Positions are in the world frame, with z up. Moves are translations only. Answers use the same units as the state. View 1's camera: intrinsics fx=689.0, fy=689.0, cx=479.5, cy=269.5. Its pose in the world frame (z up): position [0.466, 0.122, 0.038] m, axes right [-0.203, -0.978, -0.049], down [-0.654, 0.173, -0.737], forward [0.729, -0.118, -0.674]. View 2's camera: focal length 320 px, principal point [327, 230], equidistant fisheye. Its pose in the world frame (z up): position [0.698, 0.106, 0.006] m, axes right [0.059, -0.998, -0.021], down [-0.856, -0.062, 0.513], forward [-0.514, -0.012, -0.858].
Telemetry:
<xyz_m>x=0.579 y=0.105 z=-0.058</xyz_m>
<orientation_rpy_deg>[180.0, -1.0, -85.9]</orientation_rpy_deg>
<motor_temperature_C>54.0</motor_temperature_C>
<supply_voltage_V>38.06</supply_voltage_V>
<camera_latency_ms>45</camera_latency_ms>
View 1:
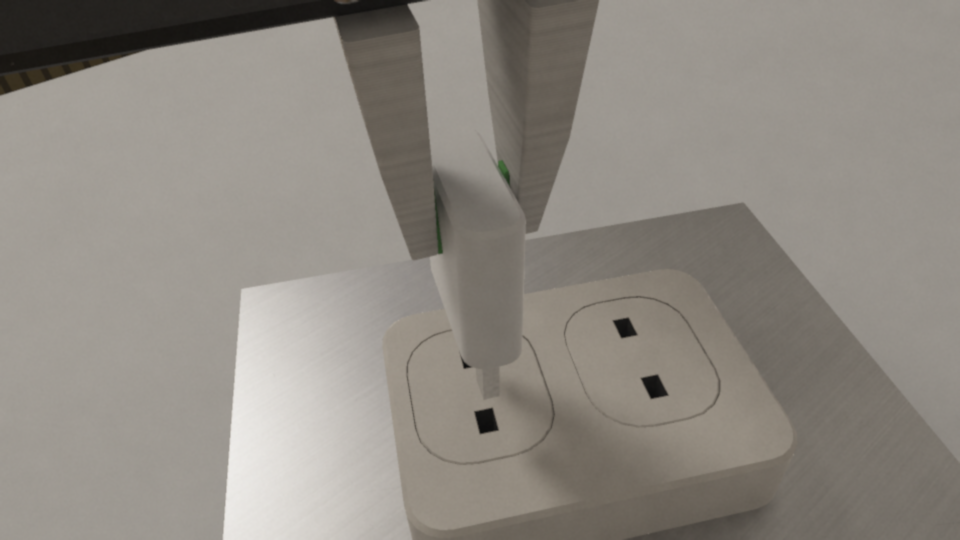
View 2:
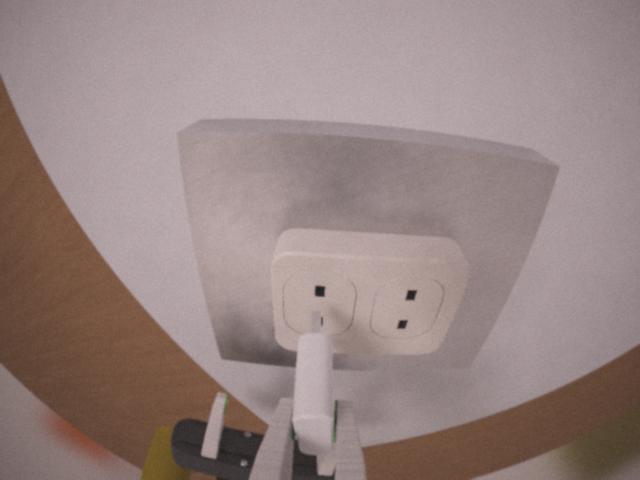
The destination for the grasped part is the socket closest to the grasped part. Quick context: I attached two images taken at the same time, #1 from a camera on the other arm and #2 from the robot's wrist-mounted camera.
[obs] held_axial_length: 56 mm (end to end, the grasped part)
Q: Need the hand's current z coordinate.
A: -0.058
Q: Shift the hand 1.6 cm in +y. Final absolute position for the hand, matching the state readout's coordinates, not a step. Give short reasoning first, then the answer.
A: Now at x=0.579 y=0.105 z=-0.058
Move by x=0.000 y=0.016 z=0.000
x: 0.579 + 0.000 = 0.579
y: 0.105 + 0.016 = 0.121
z: -0.058 + 0.000 = -0.058
=> x=0.579 y=0.121 z=-0.058
